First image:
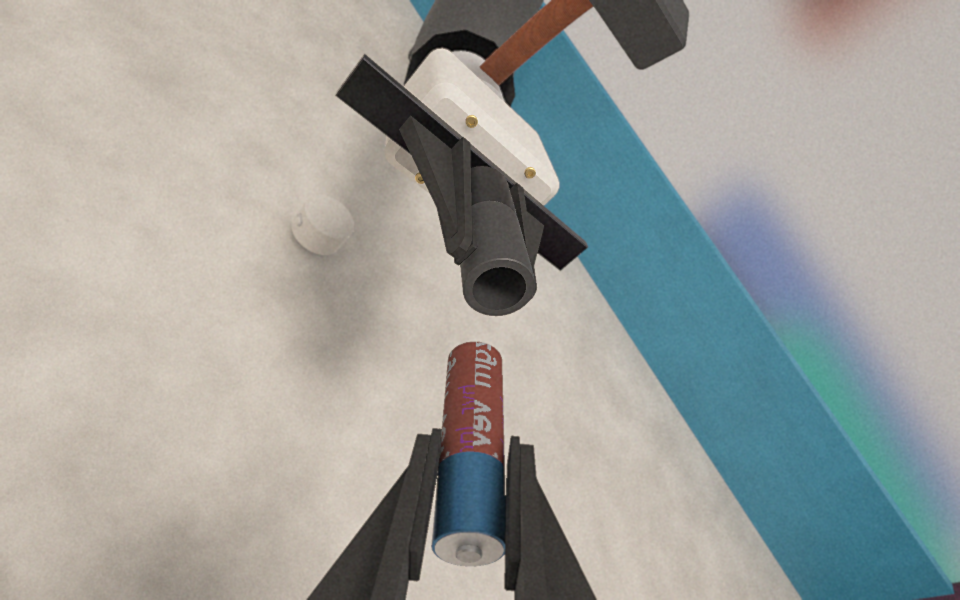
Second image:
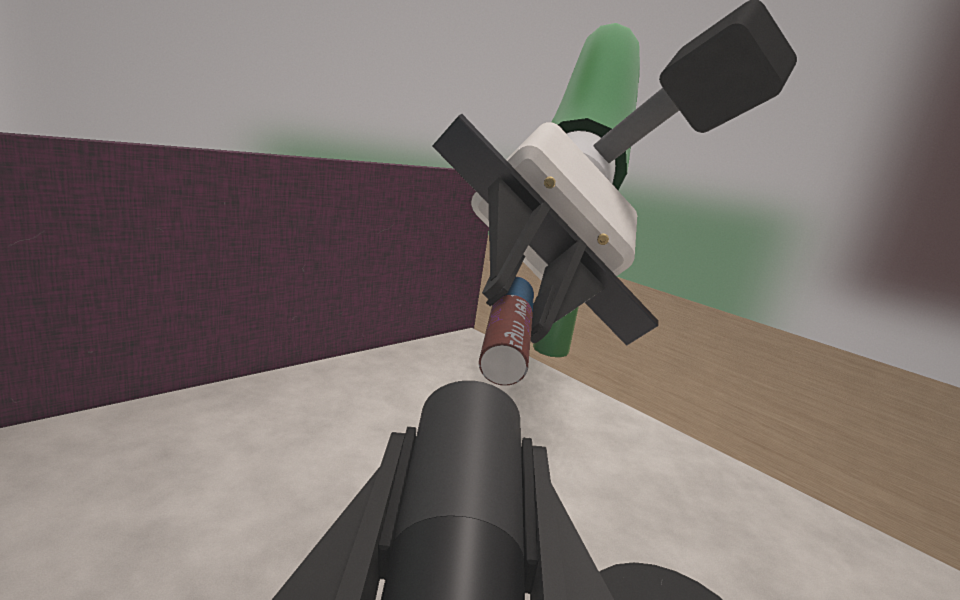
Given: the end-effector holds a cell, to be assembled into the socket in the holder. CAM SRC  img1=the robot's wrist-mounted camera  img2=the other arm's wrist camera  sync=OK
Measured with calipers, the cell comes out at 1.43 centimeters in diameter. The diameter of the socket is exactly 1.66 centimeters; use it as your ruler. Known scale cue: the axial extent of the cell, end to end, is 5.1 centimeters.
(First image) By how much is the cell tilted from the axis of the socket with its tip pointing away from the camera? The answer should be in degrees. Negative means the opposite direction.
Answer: +1

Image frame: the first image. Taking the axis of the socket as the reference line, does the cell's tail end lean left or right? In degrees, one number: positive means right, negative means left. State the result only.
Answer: -6

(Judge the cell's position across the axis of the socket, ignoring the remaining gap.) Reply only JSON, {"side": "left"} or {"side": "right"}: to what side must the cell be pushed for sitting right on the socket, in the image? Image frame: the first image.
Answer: {"side": "right"}

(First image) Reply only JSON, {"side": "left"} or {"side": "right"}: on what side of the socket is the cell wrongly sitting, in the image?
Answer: {"side": "left"}

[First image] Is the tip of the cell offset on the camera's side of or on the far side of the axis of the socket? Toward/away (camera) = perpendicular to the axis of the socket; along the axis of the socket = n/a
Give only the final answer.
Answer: Camera's side

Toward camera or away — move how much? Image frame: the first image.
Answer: 2 mm away from the camera.
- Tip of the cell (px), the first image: [475, 360]
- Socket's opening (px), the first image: [499, 289]
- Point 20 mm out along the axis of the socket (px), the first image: [507, 332]
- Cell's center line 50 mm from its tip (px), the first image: [469, 550]
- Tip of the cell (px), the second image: [503, 365]
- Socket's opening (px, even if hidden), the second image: [470, 418]
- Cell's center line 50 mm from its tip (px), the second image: [514, 293]
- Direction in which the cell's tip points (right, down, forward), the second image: [-0.12, 0.42, -0.90]
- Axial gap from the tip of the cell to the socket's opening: 31 mm
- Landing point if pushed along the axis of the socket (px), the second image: [501, 442]
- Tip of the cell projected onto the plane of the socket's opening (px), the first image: [467, 289]

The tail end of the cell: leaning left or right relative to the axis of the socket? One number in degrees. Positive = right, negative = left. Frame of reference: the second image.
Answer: +4

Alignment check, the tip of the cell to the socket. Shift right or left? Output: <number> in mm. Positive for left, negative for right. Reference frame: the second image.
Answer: +7
